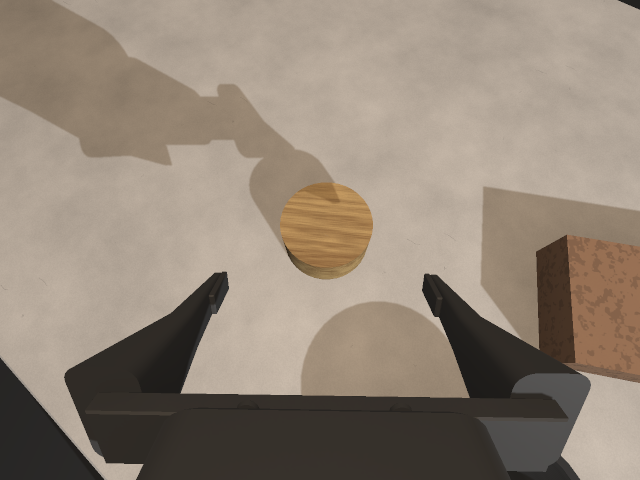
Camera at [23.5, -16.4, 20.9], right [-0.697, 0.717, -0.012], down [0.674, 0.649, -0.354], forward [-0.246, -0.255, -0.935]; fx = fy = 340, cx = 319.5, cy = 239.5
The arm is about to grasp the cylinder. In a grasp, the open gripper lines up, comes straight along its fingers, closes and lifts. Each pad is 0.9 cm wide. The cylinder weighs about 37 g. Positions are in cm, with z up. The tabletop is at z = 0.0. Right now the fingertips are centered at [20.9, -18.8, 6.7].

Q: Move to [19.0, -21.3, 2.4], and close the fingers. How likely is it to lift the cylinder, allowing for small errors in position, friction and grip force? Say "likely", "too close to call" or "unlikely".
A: too close to call

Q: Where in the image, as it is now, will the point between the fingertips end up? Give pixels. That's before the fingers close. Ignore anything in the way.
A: [317, 246]

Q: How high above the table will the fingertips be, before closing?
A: 2.4 cm

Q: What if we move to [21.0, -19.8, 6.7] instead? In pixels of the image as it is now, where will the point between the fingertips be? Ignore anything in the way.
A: [308, 266]

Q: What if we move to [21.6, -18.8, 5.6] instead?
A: [314, 297]

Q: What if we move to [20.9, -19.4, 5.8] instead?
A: [316, 277]

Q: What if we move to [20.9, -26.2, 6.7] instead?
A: [214, 177]

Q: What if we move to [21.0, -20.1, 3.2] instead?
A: [306, 281]

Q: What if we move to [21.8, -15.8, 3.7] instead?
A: [358, 352]

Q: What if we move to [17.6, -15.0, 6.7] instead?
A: [445, 288]

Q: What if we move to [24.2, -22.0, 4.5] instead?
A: [231, 294]
